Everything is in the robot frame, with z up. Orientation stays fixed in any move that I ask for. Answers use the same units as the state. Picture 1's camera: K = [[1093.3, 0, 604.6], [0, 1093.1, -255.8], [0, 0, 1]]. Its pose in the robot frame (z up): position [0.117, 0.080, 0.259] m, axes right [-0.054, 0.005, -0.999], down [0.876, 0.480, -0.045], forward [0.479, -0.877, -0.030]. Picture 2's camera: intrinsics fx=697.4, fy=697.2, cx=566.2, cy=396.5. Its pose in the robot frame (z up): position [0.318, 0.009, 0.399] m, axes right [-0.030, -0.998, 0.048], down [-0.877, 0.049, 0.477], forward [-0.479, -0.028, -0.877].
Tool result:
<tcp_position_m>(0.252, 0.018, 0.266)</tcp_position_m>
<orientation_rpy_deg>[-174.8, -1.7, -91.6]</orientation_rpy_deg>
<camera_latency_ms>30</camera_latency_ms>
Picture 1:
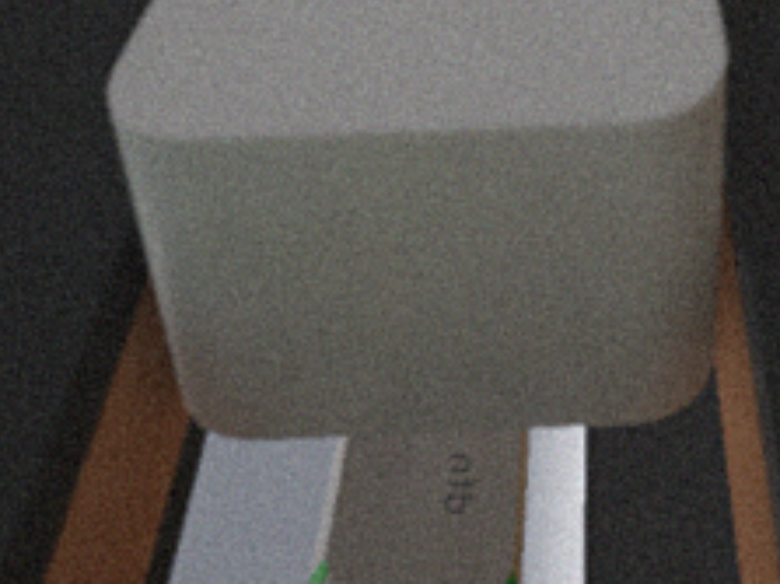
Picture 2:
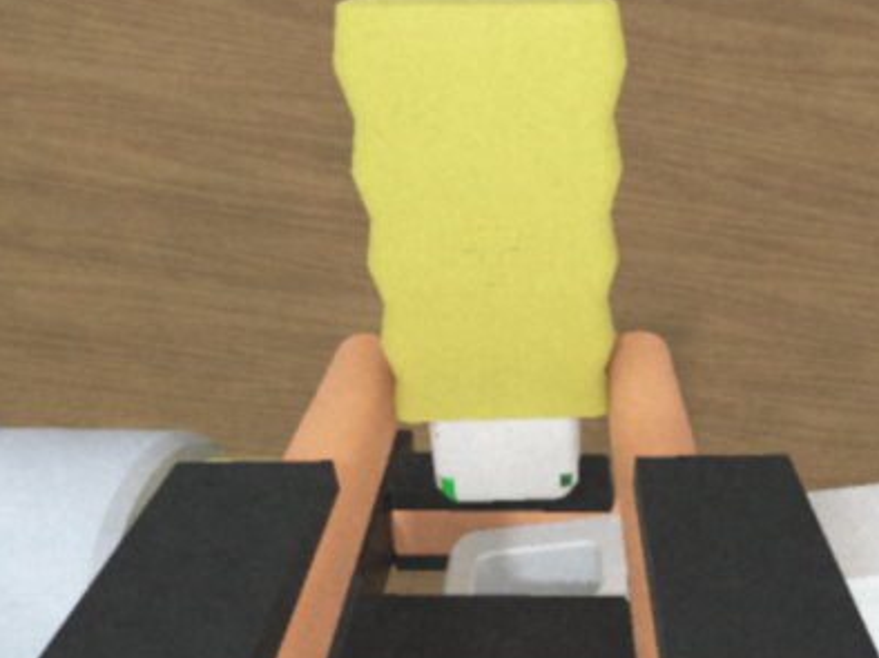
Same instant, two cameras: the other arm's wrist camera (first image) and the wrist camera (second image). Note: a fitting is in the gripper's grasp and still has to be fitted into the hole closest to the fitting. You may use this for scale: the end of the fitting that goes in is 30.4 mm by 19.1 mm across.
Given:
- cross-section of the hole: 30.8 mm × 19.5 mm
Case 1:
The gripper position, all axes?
(0.252, 0.018, 0.266)
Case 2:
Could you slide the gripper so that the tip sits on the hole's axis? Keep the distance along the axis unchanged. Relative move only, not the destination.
(0.000, -0.002, -0.003)
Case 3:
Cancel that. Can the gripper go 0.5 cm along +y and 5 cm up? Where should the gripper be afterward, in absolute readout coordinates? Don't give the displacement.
(0.252, 0.023, 0.316)
